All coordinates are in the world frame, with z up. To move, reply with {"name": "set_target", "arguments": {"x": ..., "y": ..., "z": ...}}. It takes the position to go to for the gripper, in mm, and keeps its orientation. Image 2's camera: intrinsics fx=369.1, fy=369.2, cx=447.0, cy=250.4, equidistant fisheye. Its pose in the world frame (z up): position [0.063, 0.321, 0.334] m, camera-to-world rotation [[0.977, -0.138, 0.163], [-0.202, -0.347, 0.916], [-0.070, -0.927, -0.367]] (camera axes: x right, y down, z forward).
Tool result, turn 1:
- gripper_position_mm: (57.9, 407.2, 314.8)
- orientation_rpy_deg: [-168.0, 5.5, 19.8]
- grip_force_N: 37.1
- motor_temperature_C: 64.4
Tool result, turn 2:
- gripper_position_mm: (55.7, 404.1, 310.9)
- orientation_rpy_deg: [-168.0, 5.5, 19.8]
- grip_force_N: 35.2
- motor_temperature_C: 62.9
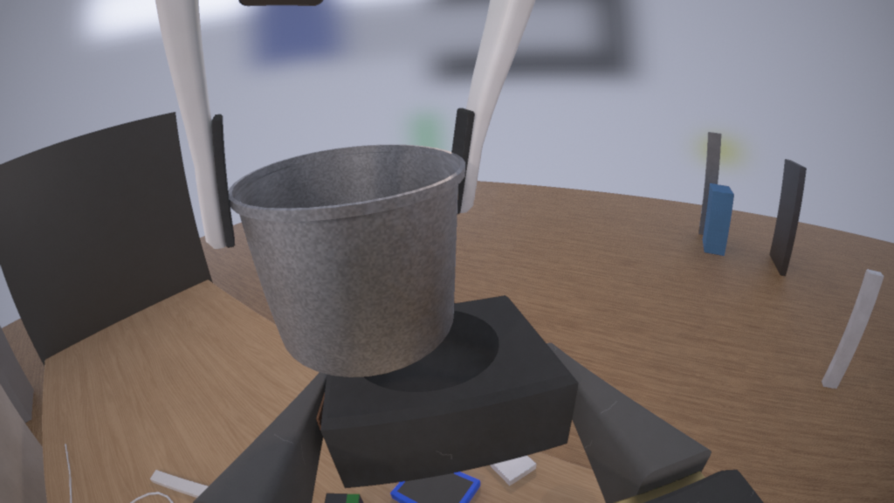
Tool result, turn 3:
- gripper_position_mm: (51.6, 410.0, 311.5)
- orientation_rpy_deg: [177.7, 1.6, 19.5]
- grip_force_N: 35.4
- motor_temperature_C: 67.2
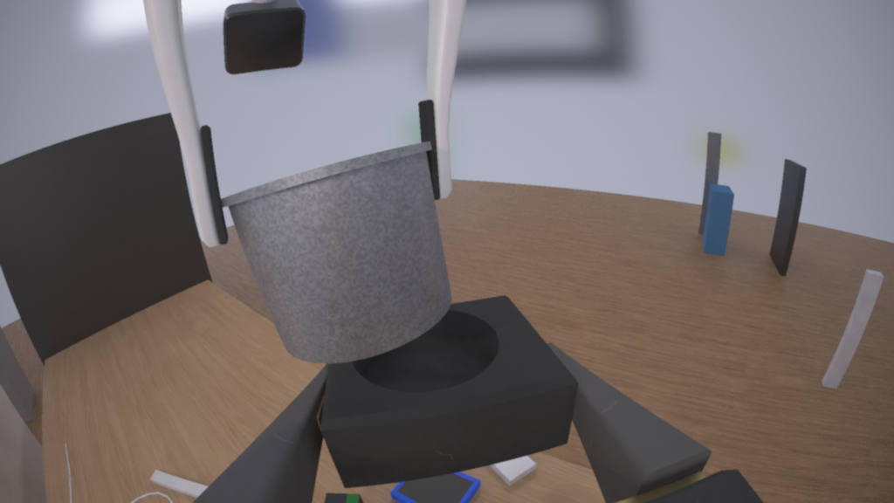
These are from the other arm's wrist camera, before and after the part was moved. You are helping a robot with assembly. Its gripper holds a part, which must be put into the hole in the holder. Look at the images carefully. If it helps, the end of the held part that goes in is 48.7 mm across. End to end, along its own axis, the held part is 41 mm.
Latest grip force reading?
35.4 N
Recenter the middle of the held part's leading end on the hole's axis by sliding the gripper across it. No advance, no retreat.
{"name": "set_target", "arguments": {"x": 68.2, "y": 425.4, "z": 310.6}}
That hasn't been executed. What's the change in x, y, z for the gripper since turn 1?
(-6.3, 2.8, -3.3)
